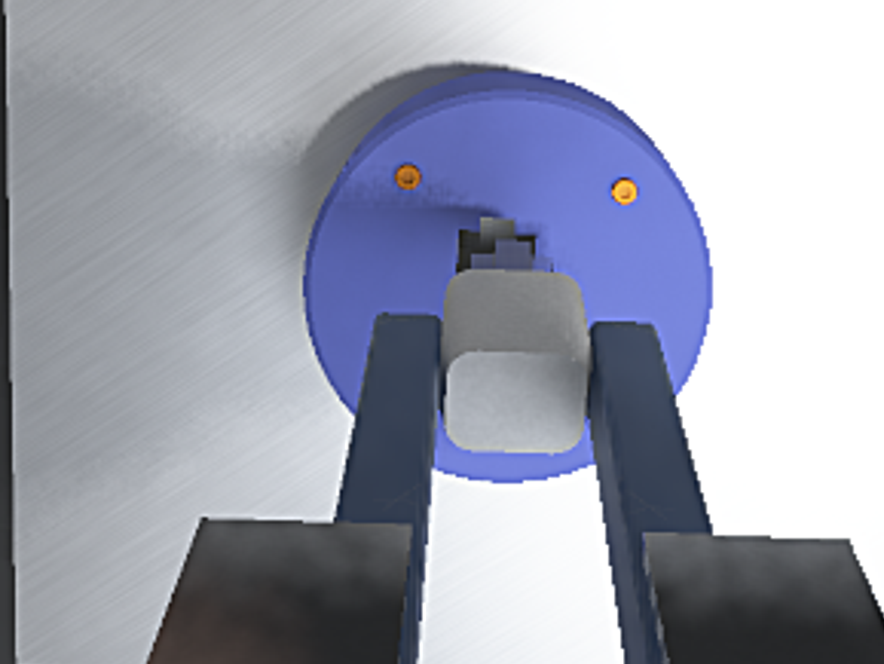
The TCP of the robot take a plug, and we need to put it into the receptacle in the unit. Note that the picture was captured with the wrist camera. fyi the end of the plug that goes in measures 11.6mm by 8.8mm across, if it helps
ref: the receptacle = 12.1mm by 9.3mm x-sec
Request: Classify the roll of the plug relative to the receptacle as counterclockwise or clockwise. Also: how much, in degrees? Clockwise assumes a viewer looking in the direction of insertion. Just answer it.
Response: Counterclockwise, 1°
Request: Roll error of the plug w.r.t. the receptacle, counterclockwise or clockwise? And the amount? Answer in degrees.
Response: Counterclockwise, 1°
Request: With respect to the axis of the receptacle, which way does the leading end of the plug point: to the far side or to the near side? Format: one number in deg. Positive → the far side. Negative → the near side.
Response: -6
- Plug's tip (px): [510, 275]
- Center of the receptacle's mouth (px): [496, 254]
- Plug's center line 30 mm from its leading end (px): [514, 371]
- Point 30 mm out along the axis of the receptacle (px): [495, 315]
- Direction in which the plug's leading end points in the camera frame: [-0.01, -0.32, 0.95]
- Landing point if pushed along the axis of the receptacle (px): [510, 250]
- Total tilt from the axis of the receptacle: 6°
